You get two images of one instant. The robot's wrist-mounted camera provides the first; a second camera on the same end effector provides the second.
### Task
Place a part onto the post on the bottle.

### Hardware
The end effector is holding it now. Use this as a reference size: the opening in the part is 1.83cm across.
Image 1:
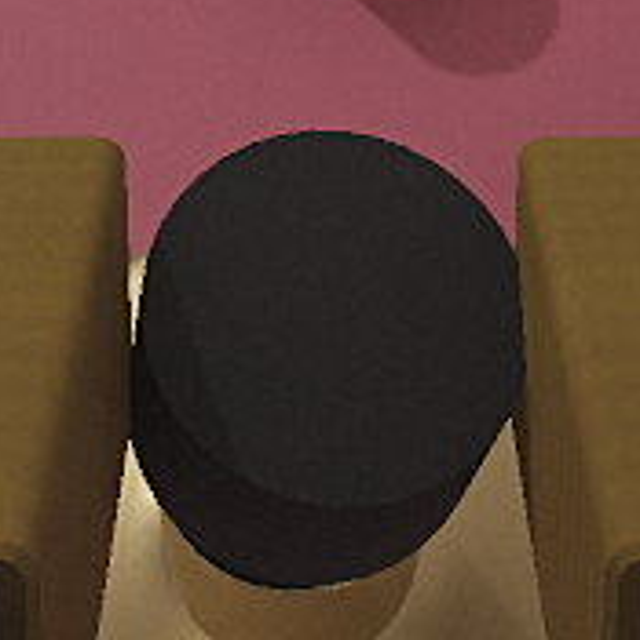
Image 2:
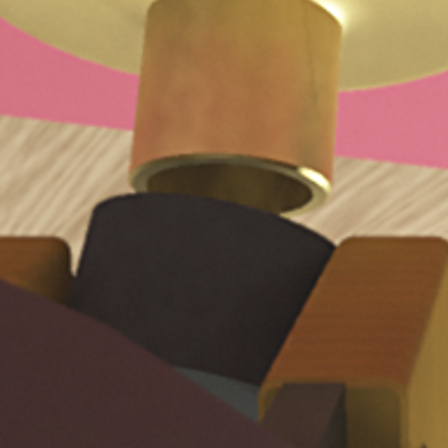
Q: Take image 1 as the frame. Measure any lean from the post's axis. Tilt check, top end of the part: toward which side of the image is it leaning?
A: Right
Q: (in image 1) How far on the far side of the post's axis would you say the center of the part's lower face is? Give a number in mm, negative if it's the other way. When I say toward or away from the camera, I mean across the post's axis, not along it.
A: 1.8
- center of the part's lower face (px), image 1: (305, 400)
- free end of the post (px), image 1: (290, 450)
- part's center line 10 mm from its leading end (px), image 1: (327, 336)
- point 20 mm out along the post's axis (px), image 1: (286, 318)
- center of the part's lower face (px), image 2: (220, 236)
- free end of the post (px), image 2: (230, 191)
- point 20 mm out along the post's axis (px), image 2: (210, 417)
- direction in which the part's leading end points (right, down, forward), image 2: [0.14, -0.91, 0.40]
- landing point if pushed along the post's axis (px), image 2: (224, 198)
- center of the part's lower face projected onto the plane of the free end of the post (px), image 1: (305, 421)
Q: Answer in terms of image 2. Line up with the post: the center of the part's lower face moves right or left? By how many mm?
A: right, 0.5 mm
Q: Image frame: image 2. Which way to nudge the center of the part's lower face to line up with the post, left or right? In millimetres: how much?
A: right, 0.5 mm
